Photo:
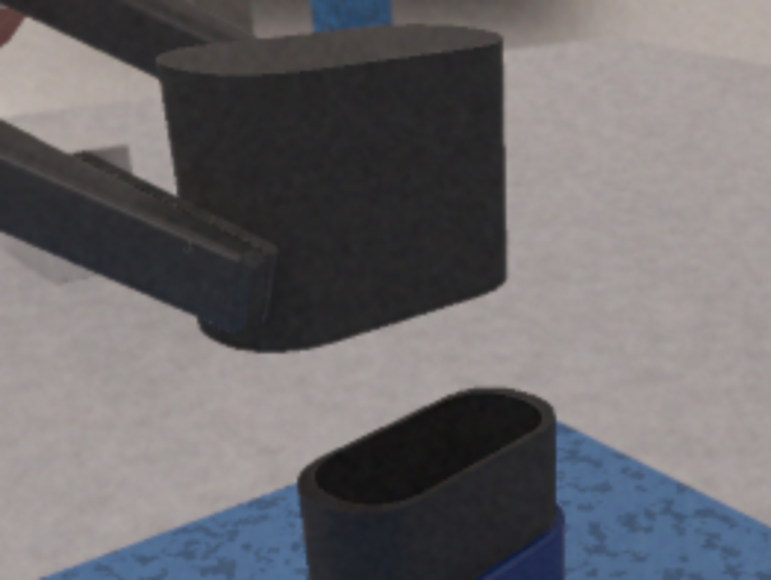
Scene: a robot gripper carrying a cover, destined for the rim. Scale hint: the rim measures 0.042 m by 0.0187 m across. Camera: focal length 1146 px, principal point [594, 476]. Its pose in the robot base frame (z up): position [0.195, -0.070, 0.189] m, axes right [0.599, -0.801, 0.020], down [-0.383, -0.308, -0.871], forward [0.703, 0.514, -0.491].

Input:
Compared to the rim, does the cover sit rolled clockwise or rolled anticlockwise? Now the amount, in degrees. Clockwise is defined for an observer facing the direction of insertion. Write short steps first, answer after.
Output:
Across its leading end, its midline runs from [212, 341] to [486, 261]
Matched to the rim, that would run from [226, 348] to [472, 257]
So it's rolled about 7° clockwise
So: 7° clockwise
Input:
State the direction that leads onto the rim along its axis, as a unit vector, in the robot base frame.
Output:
[0.00, 0.00, -1.00]
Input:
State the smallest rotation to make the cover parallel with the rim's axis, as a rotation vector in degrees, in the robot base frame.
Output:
[0, 0, 0]
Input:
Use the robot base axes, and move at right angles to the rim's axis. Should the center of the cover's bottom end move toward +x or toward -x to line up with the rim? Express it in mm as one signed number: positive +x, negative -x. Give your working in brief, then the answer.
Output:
Move to the right ≈ 8.4 mm, along [0.73, -0.68, 0.00]
Move away from the viewer ≈ -10.0 mm, along [0.68, 0.73, 0.00]
x: 8.4 × 0.73 + -10.0 × 0.68 = -0.7 mm
So: -0.7
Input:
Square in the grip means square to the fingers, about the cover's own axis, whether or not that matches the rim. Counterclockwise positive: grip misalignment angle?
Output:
-23°
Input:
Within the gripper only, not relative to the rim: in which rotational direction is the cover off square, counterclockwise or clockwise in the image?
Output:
Clockwise
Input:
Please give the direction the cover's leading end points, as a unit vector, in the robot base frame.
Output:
[0.00, 0.00, -1.00]
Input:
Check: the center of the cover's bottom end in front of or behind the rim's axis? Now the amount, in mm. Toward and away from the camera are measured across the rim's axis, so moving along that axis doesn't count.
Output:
10.0 mm behind
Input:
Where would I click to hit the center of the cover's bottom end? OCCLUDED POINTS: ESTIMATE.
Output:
[361, 298]
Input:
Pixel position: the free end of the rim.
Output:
[434, 443]
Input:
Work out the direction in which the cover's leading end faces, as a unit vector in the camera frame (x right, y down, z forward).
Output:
[-0.02, 0.87, 0.49]
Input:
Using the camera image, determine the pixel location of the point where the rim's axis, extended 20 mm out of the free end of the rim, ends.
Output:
[426, 307]
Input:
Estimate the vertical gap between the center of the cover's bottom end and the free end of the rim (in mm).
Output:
18.0
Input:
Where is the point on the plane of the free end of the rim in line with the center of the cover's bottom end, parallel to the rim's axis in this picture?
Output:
[371, 415]
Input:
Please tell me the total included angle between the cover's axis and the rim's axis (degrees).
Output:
0
